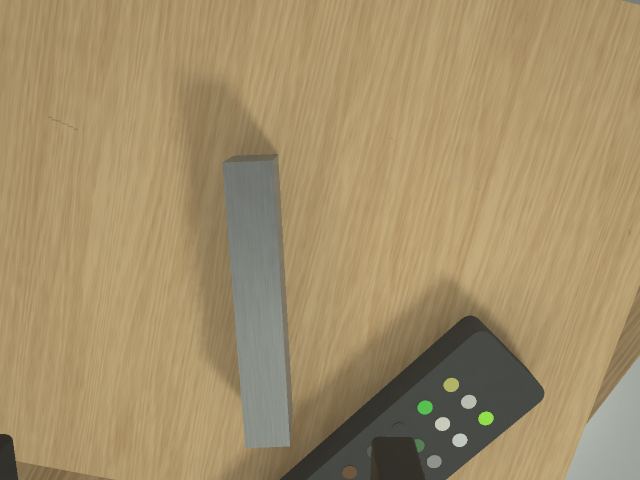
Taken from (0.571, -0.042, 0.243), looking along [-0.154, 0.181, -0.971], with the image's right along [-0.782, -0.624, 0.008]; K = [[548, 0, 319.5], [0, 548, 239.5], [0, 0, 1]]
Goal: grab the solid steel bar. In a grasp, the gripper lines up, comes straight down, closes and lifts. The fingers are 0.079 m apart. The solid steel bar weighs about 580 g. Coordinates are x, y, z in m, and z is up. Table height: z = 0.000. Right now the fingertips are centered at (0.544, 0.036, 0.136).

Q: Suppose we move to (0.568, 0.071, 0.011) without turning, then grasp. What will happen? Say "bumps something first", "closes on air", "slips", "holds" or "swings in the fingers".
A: bumps something first

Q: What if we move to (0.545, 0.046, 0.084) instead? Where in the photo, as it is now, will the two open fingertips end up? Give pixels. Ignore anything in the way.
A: (82, 379) and (330, 381)

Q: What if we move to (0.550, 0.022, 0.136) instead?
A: (25, 401) and (389, 403)

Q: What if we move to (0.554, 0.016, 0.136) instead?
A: (24, 370) and (393, 373)
